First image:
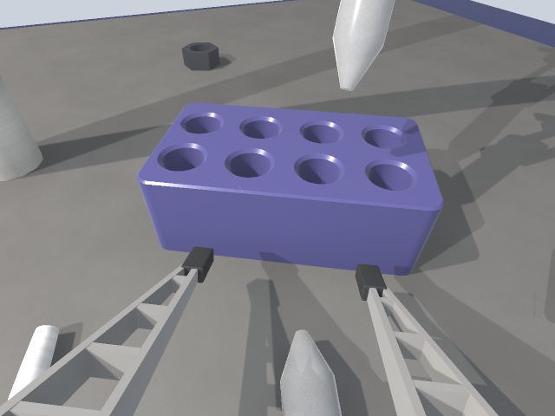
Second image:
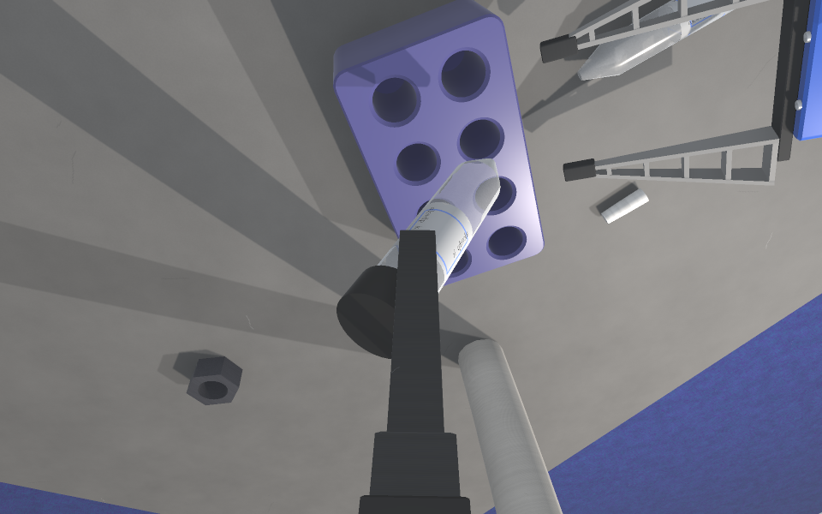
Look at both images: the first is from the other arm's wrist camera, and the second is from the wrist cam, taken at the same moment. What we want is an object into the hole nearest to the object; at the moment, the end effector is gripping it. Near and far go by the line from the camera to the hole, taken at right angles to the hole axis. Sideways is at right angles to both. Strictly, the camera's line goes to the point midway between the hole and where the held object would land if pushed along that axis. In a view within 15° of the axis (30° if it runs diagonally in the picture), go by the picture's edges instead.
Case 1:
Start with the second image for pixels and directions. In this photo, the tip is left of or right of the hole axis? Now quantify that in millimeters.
left, 2.1 mm

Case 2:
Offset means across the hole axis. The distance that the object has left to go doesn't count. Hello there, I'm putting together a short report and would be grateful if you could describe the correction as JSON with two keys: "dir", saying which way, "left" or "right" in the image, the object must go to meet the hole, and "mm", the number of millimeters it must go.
{"dir": "right", "mm": 2.1}

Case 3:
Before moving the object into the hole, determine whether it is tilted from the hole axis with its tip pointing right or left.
right

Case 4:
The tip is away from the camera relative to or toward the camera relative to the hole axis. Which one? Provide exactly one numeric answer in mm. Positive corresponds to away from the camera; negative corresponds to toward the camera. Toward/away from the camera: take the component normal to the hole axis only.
-9.3
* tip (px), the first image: (346, 89)
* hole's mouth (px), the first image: (319, 167)
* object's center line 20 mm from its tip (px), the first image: (357, 43)
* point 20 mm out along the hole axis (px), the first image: (323, 135)
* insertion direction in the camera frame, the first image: [-0.01, 0.73, 0.69]
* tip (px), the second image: (489, 163)
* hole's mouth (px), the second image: (480, 141)
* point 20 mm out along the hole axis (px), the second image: (490, 156)
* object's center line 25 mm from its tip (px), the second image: (472, 188)
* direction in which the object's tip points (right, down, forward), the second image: [0.43, -0.58, 0.69]
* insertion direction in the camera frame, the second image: [-0.13, -0.59, 0.80]
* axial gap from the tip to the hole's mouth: 42.5 mm
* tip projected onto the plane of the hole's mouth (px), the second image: (469, 130)
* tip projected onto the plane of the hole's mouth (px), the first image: (334, 164)

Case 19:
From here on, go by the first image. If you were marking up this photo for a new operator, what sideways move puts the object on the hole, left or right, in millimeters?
Left, 8.1 mm

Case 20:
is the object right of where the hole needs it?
yes
